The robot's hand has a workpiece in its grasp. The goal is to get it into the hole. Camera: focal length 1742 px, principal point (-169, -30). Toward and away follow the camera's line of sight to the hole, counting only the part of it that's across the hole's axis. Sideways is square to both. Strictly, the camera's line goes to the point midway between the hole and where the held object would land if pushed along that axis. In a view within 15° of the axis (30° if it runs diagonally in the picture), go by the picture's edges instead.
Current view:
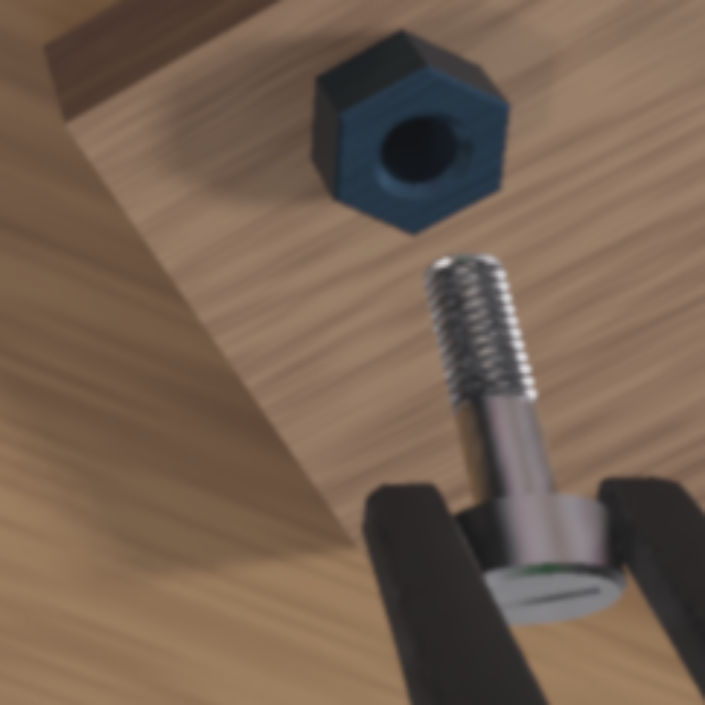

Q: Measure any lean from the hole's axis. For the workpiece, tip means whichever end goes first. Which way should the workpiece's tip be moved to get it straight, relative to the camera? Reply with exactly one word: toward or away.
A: away
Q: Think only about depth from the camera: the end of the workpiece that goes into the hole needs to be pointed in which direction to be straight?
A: Away from the camera
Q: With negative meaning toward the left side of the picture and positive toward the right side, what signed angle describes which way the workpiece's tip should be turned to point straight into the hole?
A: -17°
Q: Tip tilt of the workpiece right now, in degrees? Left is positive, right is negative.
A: -17°
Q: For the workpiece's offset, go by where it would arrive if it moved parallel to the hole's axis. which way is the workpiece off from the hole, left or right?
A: left
